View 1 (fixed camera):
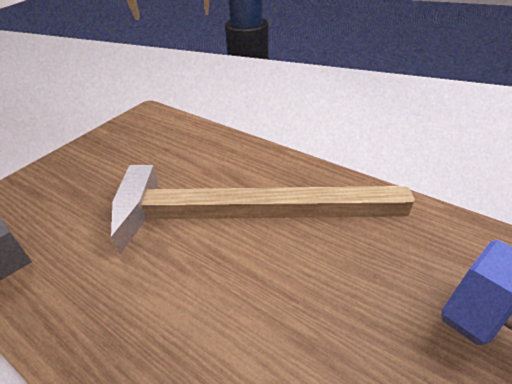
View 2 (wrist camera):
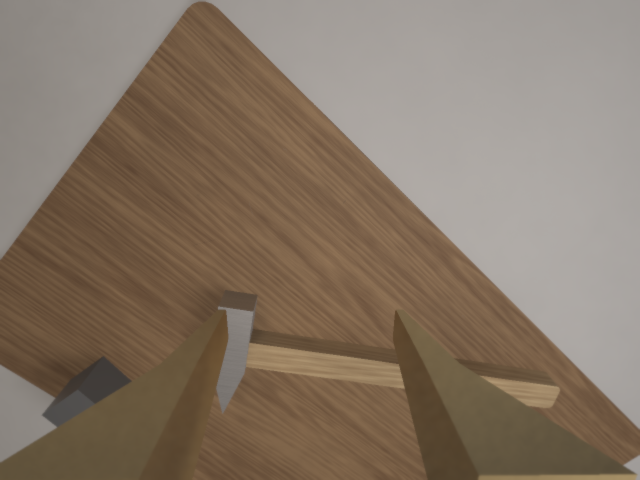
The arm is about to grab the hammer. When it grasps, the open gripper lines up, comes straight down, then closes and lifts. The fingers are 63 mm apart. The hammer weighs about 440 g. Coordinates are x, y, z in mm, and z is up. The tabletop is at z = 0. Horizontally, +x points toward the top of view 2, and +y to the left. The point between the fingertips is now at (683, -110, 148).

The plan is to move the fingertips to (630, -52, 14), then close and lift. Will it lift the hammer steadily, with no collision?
No.

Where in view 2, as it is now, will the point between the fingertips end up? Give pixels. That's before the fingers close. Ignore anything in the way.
(232, 285)

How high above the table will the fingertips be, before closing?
14 mm

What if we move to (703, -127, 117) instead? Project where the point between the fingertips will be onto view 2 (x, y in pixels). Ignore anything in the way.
(348, 243)

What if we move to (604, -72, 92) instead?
(245, 388)

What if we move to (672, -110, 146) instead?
(311, 345)
